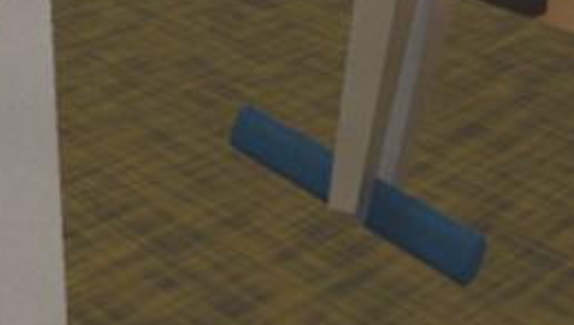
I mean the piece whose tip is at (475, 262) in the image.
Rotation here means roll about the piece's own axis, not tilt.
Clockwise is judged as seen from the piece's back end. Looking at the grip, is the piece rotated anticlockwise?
No

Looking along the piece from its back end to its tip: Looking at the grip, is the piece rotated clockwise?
Yes
